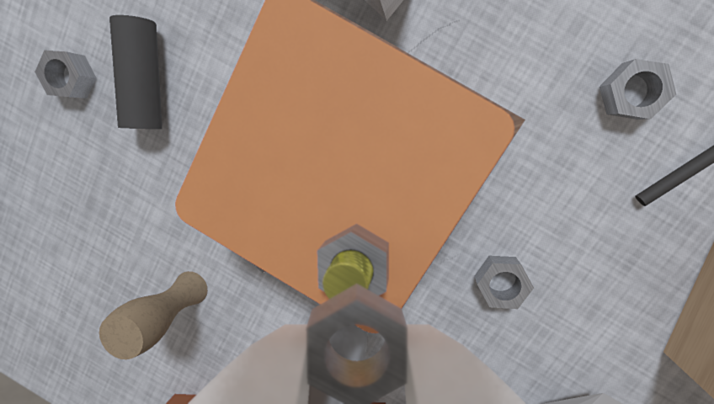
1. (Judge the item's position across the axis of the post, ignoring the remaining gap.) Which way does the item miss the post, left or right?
right
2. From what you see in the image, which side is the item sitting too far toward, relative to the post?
The right
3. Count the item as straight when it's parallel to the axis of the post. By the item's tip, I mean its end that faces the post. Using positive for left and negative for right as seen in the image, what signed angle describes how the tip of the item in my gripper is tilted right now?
7°
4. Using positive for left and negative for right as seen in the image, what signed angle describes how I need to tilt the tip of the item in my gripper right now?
-7°
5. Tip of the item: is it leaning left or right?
Left.
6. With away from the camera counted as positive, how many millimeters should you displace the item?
-2.7 mm
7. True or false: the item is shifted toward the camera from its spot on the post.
False
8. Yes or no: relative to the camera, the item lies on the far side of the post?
Yes
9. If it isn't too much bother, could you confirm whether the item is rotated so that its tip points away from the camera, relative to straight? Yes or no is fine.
Yes
